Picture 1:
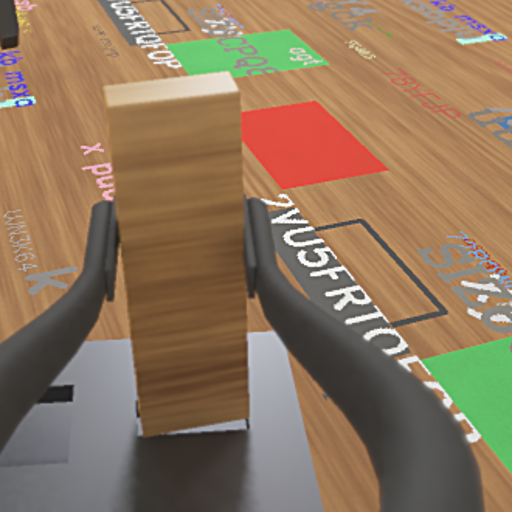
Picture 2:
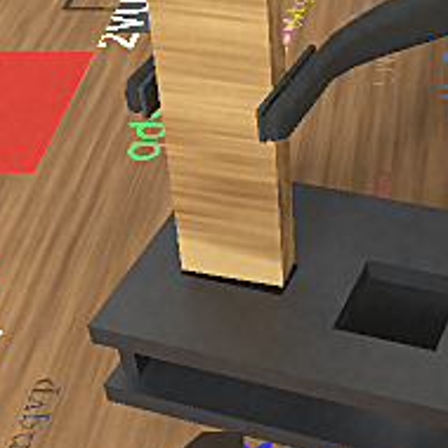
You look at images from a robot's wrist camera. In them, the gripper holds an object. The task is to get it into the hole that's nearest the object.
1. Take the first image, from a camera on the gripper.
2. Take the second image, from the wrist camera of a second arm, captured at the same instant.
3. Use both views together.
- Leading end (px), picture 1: (193, 413)
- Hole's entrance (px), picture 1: (192, 414)
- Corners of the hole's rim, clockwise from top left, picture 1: (136, 400), (244, 394), (250, 428), (136, 435)
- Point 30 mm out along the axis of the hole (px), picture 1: (190, 267)
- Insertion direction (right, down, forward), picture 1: [-0.01, 0.88, 0.47]
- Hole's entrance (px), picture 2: (239, 269)
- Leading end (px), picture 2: (238, 265)
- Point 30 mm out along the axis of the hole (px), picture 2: (217, 122)
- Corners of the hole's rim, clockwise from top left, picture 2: (200, 244), (299, 265), (281, 295), (180, 273)
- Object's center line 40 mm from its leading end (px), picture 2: (220, 62)
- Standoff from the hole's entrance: 1 mm
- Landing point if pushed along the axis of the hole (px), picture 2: (239, 268)
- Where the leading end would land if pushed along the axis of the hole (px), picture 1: (193, 415)

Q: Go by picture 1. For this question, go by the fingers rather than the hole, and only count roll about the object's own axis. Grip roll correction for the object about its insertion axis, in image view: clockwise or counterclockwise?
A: clockwise

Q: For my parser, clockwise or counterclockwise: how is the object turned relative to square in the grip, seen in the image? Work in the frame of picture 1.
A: counterclockwise

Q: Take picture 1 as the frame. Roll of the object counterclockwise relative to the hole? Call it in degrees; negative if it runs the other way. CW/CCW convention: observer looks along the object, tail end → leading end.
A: 6.1

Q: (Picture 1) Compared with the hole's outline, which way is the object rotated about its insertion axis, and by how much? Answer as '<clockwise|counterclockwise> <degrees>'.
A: counterclockwise 6.1

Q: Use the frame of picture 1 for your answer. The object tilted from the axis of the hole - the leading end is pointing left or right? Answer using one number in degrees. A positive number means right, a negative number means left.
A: 2.7
